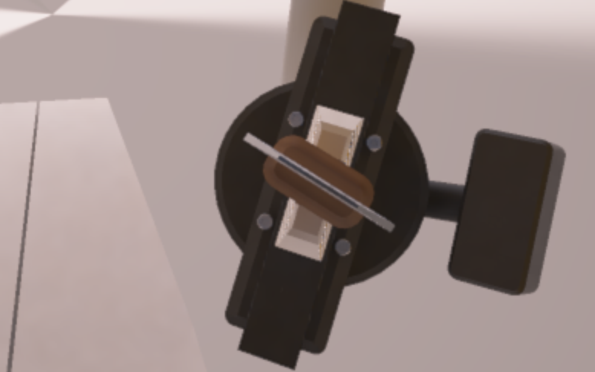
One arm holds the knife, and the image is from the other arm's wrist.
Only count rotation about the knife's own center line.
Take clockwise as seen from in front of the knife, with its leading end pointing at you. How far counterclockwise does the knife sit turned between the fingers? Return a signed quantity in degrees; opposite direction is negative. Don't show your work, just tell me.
-15

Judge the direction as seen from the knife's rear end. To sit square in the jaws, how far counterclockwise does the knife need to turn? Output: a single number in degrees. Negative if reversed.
-15

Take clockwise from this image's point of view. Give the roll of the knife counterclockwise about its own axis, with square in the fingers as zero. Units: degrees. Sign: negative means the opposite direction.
-15

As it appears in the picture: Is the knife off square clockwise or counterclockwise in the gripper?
clockwise
